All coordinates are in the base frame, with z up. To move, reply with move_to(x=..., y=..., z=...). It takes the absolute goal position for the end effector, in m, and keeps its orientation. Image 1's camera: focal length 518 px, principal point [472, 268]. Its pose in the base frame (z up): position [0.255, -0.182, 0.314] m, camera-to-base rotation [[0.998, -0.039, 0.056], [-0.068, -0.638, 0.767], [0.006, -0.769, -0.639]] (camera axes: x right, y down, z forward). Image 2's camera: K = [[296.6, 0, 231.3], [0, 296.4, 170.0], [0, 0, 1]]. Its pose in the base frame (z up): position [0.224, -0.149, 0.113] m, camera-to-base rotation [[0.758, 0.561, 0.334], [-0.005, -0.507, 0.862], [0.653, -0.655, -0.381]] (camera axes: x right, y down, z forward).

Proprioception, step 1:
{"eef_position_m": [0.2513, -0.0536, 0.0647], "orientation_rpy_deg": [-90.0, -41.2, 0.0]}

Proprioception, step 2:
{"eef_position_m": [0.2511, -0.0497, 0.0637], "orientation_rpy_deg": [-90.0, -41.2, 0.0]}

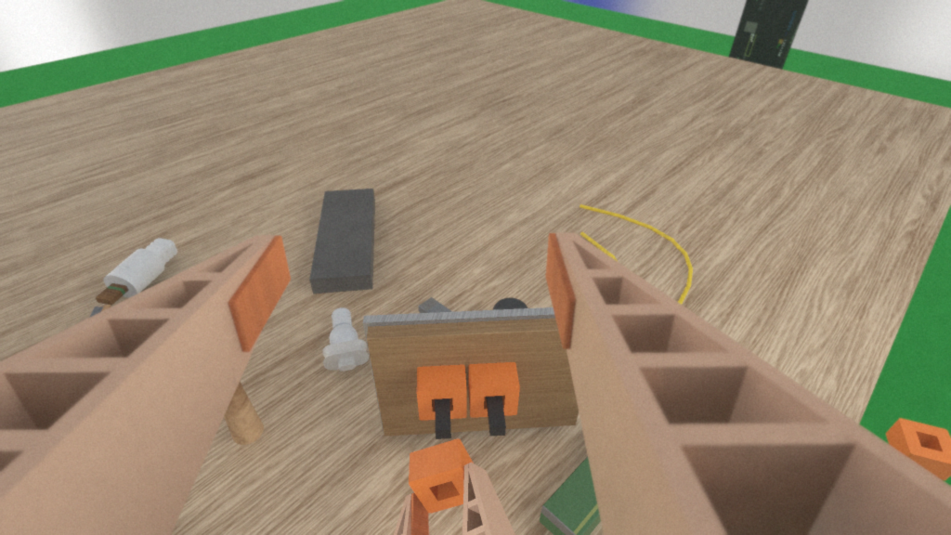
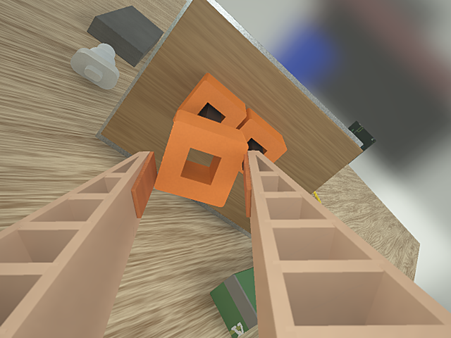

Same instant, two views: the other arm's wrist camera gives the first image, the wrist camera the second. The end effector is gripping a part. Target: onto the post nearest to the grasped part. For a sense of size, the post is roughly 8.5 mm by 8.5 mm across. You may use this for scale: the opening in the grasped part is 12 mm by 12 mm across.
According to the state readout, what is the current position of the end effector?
[0.2511, -0.0497, 0.0637]
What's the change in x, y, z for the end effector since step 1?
[-0.0002, 0.0039, -0.0010]
